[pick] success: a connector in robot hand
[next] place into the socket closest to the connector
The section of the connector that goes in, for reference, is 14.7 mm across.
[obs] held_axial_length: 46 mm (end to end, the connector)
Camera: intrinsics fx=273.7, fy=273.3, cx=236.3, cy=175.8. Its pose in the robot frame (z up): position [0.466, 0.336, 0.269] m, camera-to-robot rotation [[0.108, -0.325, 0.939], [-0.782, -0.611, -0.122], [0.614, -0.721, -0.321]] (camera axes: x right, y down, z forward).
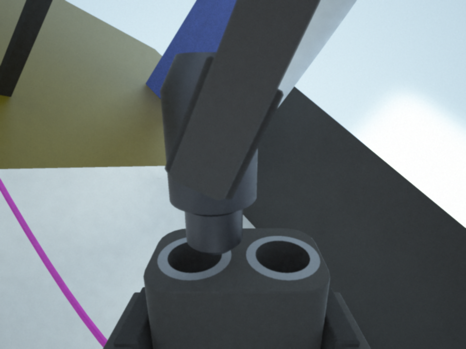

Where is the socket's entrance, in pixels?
(195, 255)
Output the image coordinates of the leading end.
(214, 243)
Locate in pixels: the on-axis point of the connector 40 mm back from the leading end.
(210, 85)
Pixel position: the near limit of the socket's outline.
(194, 273)
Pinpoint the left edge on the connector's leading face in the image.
(195, 245)
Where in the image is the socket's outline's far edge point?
(195, 240)
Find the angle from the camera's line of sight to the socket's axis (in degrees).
55°
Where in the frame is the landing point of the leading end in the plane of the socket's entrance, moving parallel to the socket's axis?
(215, 259)
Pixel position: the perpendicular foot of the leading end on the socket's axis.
(194, 240)
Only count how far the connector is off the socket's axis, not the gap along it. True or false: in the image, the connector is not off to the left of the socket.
True
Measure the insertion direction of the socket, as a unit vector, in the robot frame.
[0.00, -0.62, -0.79]
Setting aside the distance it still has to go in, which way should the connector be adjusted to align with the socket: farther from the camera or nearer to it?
Farther
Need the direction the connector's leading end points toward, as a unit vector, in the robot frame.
[0.00, -0.62, -0.79]
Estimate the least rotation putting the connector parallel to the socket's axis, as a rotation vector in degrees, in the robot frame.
[0, 0, 0]
